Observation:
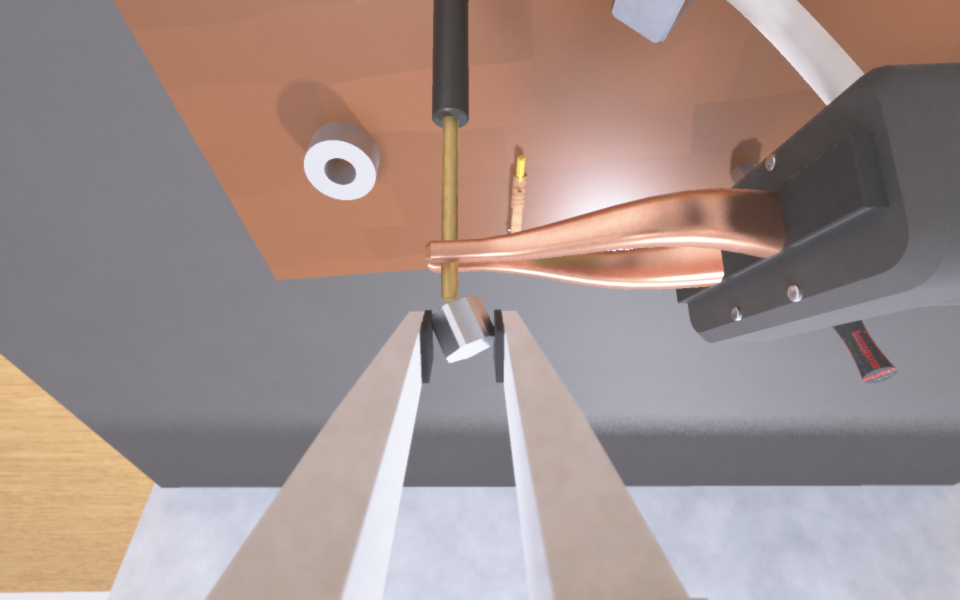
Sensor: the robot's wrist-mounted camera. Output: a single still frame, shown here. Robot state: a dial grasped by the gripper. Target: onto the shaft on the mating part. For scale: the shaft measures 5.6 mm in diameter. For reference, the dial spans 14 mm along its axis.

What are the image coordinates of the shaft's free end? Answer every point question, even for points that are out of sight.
(449, 299)
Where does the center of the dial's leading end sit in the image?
(454, 309)
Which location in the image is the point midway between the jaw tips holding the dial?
(463, 333)
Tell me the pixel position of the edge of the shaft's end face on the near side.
(449, 297)
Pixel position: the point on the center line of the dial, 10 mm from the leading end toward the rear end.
(466, 336)
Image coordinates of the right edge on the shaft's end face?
(457, 299)
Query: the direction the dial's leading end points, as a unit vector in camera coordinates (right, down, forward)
[-0.41, -0.86, 0.29]
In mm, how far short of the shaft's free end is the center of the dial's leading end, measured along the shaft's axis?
4.1 mm
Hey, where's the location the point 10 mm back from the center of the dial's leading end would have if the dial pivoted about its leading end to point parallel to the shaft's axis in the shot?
(454, 340)
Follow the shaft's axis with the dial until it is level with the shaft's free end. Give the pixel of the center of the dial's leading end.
(454, 296)
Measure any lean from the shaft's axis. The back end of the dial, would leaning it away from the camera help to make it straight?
Yes
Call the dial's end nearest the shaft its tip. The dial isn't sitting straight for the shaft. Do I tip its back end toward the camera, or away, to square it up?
Away
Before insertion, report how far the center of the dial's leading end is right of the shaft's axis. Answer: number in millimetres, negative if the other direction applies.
1.5
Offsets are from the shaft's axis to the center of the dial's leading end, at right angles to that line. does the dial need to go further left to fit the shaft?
yes
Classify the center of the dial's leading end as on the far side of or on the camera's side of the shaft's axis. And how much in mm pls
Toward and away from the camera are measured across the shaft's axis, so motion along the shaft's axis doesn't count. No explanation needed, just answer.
camera's side, 4.1 mm
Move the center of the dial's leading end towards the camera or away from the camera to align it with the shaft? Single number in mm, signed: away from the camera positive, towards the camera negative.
4.1
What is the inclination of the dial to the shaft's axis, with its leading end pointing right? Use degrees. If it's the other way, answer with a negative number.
-23
